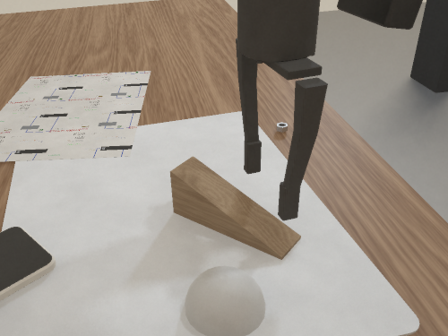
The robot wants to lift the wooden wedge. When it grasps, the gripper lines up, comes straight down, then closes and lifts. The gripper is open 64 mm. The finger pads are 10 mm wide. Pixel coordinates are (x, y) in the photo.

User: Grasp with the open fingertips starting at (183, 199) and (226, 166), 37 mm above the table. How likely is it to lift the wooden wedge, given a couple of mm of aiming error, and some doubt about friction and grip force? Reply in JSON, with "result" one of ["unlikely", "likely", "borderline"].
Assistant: {"result": "borderline"}
